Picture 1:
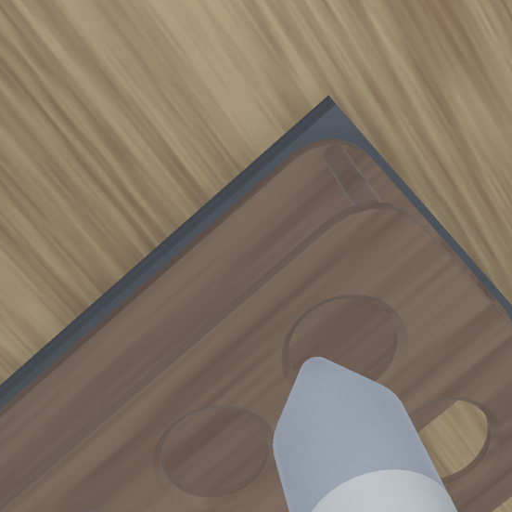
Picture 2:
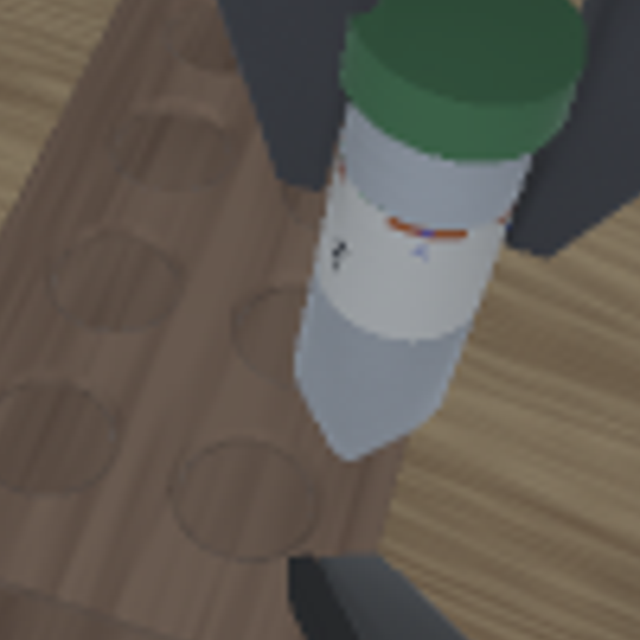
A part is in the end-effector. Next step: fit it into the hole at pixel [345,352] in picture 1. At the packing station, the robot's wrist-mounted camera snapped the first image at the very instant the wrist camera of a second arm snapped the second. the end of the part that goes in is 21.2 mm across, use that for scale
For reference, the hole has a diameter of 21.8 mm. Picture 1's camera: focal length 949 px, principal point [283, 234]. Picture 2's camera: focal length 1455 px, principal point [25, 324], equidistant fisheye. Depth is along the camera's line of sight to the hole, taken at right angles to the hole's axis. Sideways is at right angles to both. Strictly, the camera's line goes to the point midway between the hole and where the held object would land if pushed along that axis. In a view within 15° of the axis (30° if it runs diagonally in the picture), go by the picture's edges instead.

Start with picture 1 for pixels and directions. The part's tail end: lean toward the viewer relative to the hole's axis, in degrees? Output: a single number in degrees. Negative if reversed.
0
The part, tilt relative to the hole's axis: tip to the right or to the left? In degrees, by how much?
0°
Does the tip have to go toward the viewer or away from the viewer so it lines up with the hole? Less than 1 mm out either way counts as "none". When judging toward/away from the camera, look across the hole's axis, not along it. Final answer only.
Away
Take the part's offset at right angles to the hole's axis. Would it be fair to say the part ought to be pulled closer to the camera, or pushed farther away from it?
pushed
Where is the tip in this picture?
[315, 370]
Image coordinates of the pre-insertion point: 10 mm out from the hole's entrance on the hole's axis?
[358, 380]
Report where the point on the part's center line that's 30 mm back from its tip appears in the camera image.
[359, 483]
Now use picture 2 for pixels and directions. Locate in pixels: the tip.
[348, 444]
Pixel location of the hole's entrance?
[247, 491]
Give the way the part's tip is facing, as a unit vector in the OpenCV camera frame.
[0.02, 0.59, 0.80]
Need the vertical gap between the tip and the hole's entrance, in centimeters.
1.83 cm
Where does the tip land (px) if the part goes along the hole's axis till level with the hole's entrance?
[328, 505]
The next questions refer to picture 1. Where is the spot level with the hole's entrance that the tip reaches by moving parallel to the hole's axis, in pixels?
[295, 317]
